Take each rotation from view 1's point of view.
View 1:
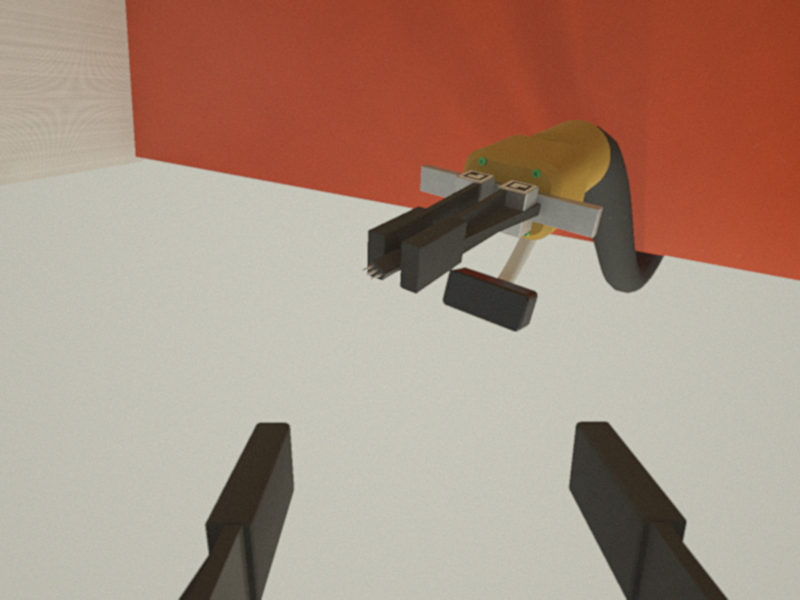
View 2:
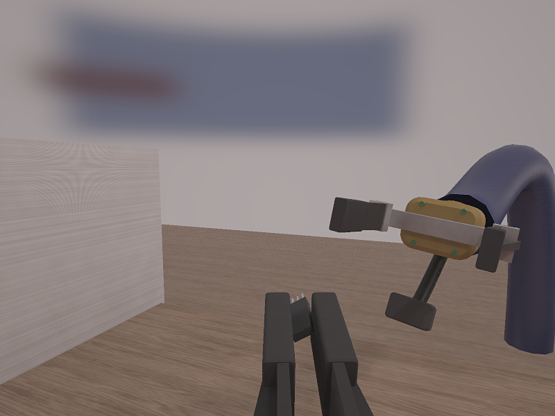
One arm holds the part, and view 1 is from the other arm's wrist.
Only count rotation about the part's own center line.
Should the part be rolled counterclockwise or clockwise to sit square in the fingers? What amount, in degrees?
counterclockwise, 28.5°
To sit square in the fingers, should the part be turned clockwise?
no
